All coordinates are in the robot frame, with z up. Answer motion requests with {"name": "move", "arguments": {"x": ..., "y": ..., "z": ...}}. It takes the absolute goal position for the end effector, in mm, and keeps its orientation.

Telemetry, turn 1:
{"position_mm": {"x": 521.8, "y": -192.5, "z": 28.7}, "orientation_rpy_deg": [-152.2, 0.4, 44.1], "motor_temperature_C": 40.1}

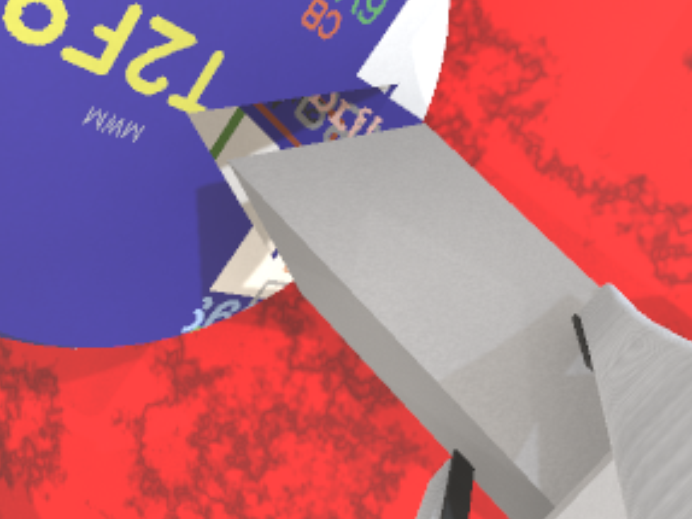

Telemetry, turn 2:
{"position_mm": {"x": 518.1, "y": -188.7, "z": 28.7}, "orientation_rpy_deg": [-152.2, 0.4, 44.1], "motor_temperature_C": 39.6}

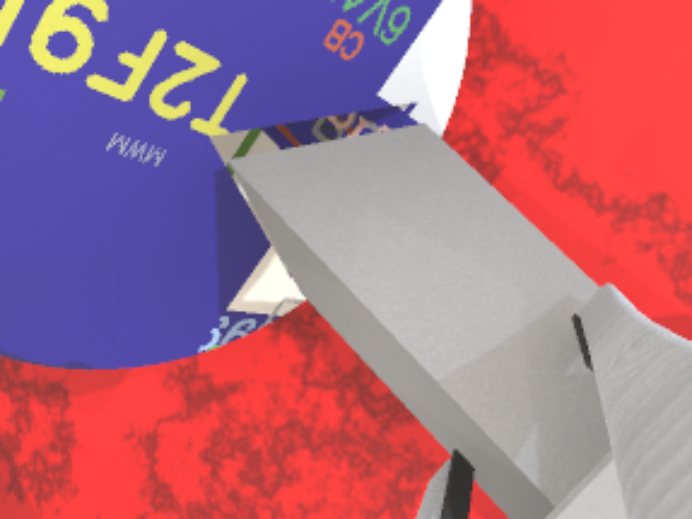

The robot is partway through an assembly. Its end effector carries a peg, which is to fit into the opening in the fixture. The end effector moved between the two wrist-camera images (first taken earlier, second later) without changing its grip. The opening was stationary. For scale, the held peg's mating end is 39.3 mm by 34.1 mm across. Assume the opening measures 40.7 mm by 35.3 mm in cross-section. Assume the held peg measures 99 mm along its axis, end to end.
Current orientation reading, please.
[-152.2, 0.4, 44.1]
